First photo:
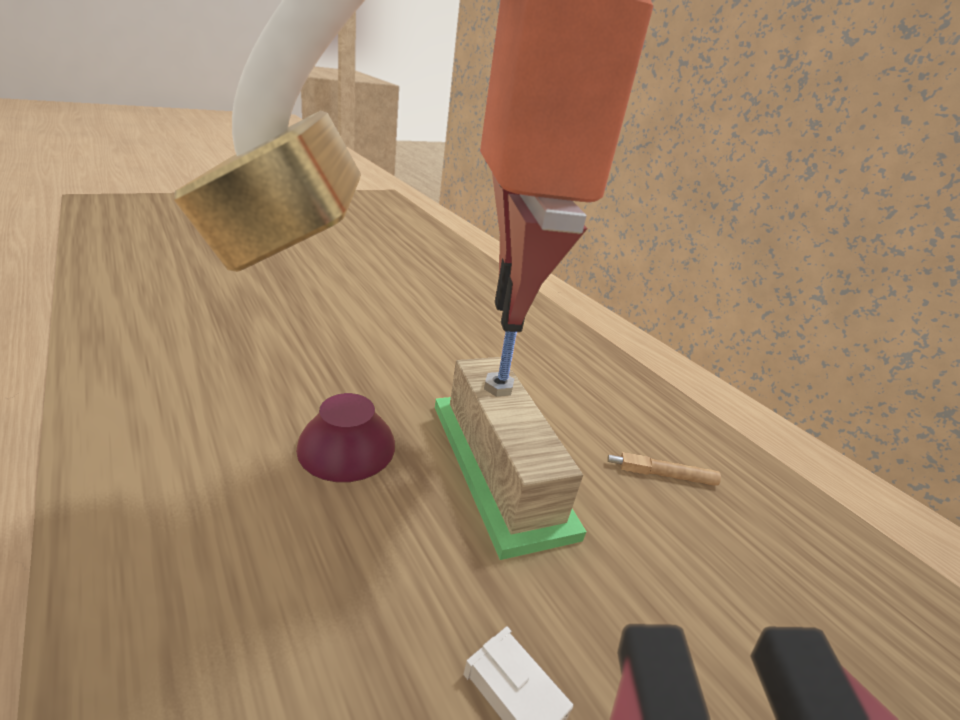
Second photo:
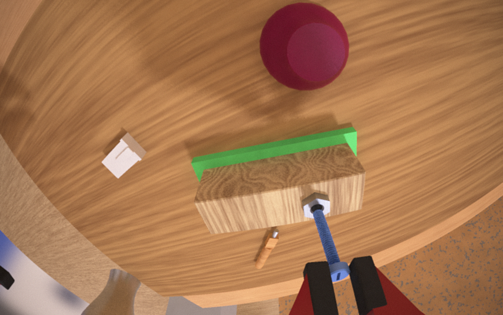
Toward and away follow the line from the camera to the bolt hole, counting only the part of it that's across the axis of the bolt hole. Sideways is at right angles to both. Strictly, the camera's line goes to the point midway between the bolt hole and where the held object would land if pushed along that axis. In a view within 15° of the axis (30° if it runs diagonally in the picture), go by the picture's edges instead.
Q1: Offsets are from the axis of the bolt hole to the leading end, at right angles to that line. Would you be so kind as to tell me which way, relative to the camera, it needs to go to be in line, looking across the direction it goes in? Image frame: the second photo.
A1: Toward the camera

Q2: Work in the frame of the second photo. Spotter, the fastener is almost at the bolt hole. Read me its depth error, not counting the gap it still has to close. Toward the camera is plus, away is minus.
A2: -1.3 mm

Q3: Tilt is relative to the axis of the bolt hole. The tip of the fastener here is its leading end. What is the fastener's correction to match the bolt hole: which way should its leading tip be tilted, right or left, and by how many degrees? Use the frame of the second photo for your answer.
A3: Right, 3 degrees

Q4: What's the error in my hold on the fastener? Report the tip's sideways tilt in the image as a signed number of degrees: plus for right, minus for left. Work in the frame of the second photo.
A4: -3°
